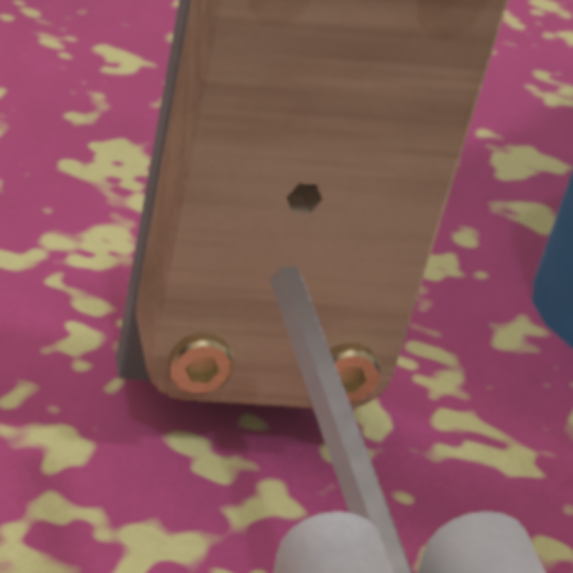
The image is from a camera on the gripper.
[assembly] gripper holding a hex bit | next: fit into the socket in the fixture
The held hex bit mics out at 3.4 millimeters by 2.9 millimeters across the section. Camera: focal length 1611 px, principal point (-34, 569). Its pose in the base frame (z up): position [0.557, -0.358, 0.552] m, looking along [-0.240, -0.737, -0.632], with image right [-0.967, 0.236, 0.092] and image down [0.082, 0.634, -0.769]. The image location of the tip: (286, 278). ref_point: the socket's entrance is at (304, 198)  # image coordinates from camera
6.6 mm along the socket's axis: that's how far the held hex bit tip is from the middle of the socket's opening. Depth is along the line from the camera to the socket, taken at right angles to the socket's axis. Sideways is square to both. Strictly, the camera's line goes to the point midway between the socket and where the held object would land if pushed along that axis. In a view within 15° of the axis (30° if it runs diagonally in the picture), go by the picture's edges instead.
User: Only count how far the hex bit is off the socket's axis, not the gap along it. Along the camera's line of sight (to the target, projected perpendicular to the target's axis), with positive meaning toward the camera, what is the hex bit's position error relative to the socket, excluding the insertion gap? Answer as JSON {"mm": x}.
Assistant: {"mm": -3.7}

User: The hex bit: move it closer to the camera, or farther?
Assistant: Closer

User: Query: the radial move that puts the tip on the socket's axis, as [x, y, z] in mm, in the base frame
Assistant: [-1.8, 0.4, 5.4]

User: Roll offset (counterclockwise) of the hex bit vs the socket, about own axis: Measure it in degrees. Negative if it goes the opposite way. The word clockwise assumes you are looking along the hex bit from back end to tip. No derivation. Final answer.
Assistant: 4.3

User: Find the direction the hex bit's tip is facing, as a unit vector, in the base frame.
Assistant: [-0.19, -0.98, 0.04]

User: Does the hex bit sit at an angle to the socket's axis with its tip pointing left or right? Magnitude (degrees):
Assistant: 0.0°

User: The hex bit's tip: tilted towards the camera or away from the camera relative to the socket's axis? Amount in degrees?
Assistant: Towards, 2.6°

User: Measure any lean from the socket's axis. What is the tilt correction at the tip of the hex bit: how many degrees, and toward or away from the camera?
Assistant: 2.6° away from the camera

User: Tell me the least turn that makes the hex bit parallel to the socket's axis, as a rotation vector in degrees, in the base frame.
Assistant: [2, 0, -1]

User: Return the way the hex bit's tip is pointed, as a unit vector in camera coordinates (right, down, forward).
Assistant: [-0.04, -0.67, 0.74]

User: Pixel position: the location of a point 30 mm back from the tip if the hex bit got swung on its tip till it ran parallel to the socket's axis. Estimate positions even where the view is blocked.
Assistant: (349, 456)

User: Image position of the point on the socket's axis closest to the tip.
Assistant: (317, 230)

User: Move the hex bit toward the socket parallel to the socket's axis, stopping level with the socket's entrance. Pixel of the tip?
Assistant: (274, 245)

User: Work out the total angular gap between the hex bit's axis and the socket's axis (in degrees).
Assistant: 2.6°
